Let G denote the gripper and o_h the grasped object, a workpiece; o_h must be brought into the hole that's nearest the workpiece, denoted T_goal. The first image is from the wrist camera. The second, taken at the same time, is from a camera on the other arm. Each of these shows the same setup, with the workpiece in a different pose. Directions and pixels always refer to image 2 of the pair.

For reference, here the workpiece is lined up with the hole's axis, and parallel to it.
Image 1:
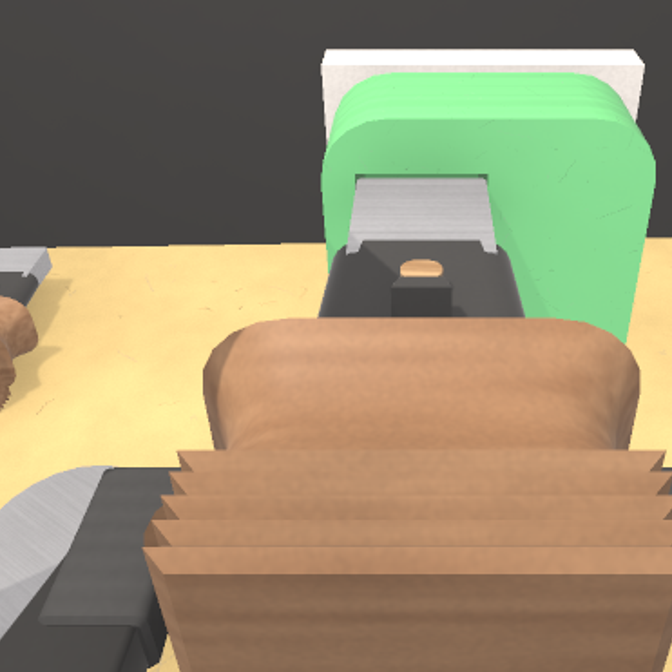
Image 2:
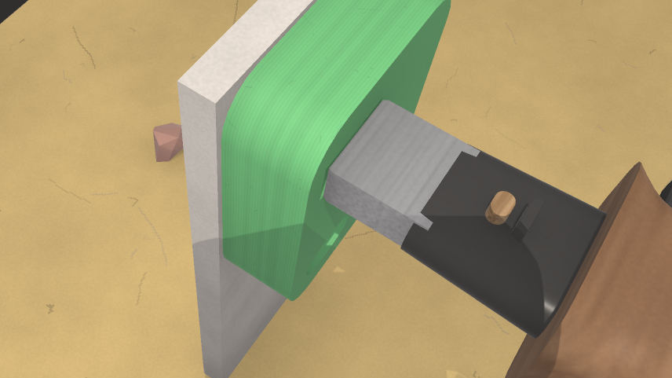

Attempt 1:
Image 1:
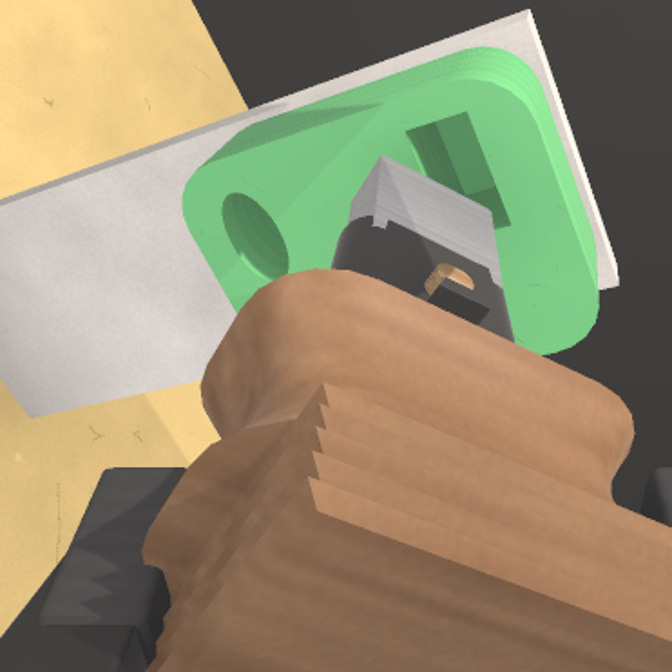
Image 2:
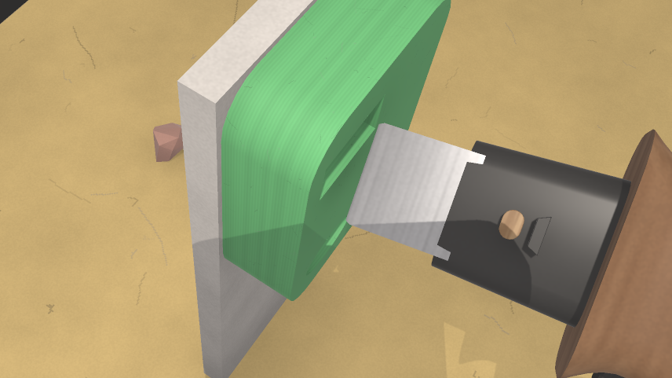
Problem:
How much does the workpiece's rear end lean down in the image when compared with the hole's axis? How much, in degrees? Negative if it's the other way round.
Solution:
-11
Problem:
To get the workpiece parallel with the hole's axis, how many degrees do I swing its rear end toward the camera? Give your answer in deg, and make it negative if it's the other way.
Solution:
-3
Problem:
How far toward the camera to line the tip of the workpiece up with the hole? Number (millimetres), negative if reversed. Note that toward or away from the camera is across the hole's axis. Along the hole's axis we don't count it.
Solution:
5.9
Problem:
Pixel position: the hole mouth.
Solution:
x=352, y=147

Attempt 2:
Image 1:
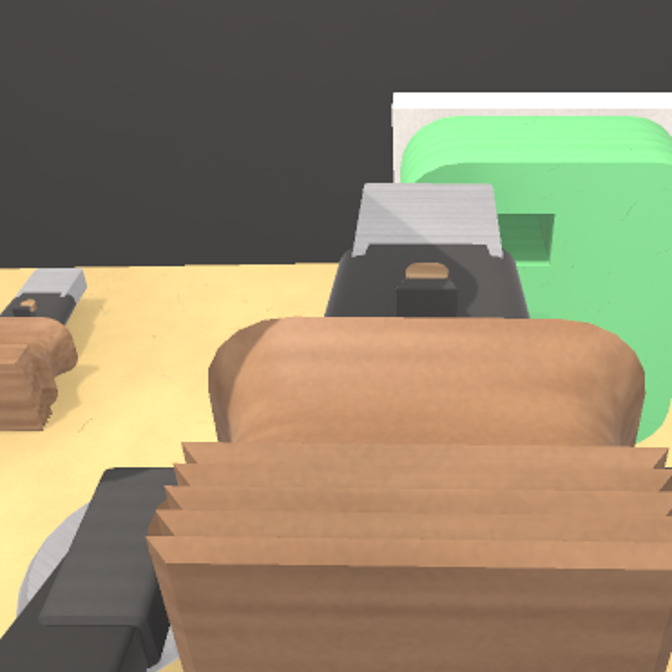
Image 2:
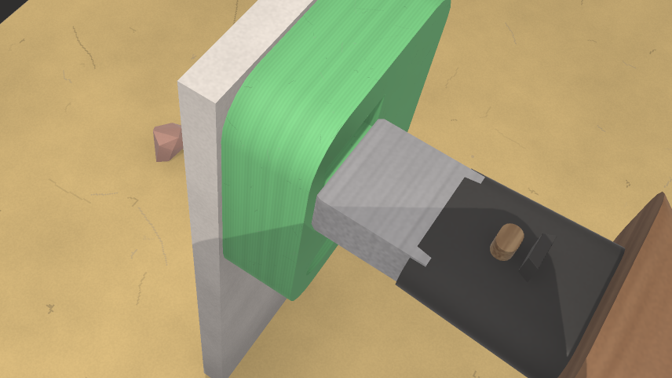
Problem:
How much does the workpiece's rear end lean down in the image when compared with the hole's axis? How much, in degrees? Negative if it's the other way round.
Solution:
1
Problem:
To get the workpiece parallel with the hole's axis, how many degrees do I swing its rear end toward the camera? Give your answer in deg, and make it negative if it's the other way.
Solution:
-1
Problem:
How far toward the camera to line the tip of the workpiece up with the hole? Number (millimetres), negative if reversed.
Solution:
-14.0
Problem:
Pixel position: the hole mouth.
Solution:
x=352, y=147

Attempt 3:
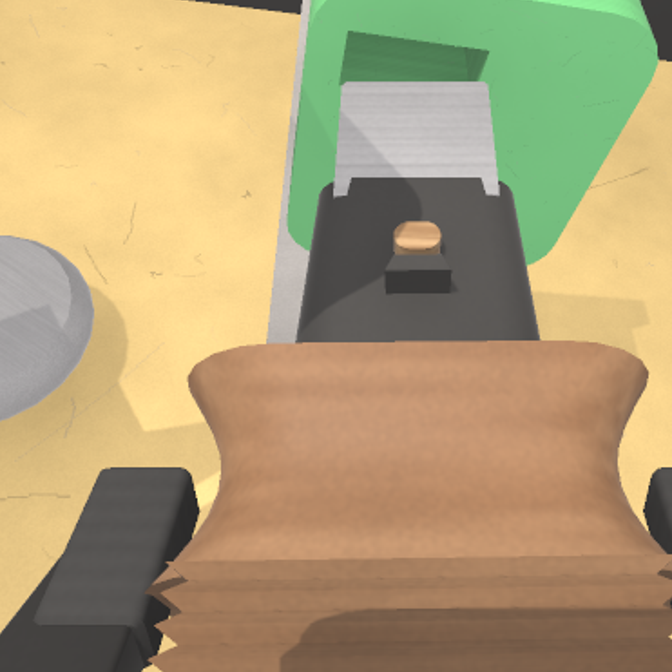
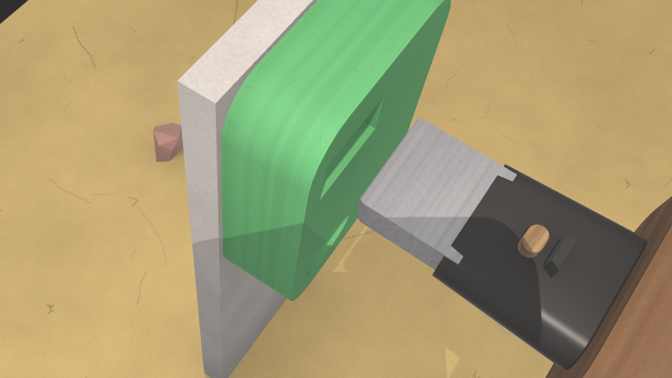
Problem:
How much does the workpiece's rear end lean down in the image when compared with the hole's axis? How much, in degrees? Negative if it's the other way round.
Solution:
2
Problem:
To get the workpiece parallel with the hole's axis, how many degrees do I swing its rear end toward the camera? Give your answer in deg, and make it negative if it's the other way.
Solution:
0
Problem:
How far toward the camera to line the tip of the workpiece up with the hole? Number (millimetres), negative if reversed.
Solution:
0.4
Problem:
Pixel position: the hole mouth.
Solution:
x=352, y=147

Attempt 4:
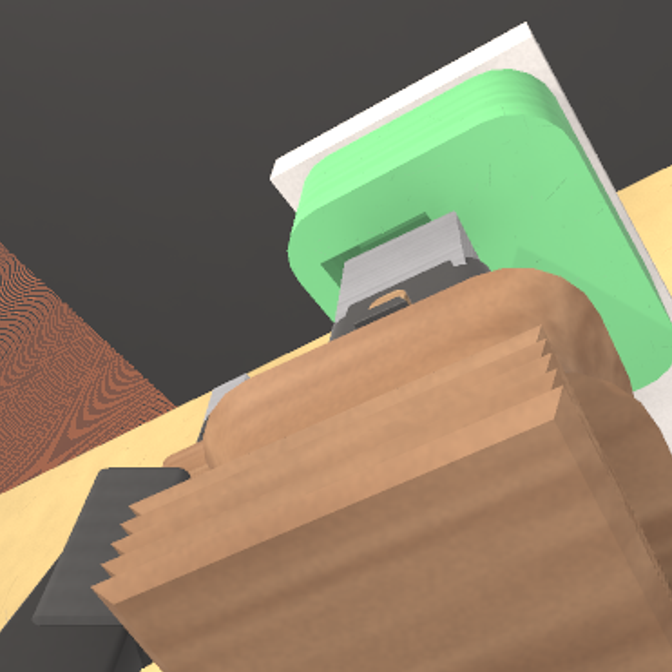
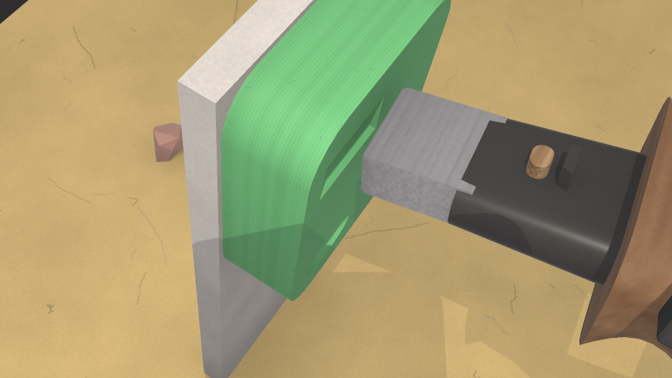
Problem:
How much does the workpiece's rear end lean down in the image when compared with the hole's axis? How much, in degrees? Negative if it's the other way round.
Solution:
-11
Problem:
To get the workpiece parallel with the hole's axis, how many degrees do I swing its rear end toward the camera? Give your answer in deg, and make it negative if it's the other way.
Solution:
-4
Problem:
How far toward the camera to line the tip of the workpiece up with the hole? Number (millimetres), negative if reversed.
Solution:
2.9
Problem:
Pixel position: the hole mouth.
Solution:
x=352, y=147

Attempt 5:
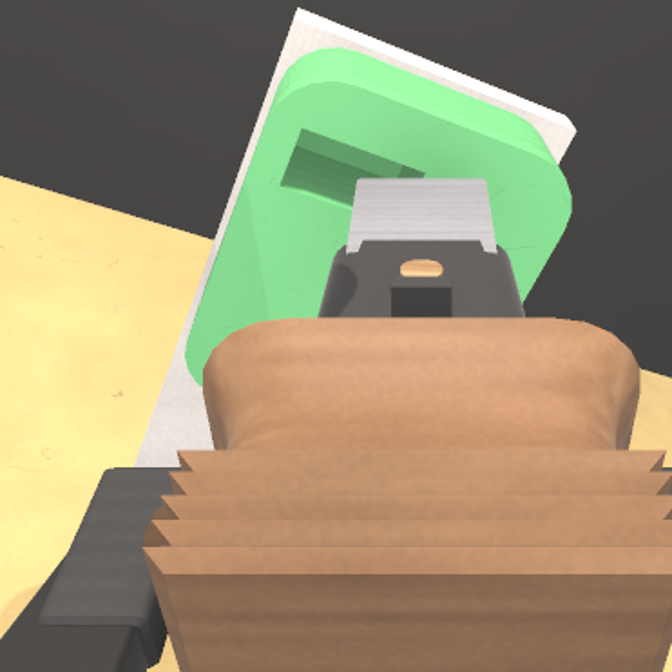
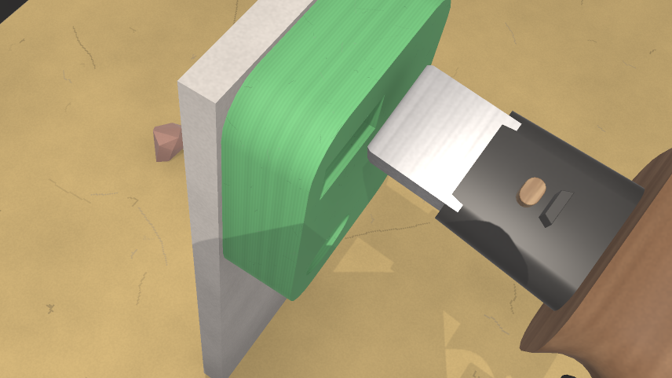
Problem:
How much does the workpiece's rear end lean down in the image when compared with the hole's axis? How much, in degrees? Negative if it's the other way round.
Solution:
5
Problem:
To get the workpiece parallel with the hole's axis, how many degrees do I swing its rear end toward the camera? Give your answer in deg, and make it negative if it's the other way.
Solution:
3
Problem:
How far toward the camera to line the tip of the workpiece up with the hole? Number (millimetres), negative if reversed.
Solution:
6.1
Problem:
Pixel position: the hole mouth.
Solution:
x=352, y=147
